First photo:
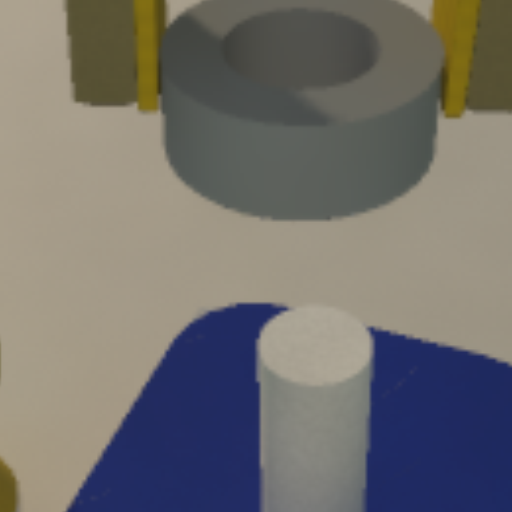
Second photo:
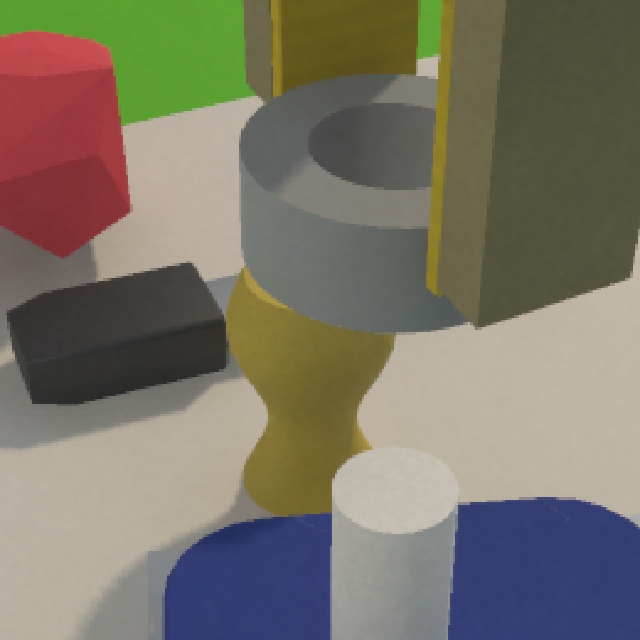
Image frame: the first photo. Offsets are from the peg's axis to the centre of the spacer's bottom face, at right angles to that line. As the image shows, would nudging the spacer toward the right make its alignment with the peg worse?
No
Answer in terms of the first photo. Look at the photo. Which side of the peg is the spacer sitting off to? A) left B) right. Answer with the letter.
A
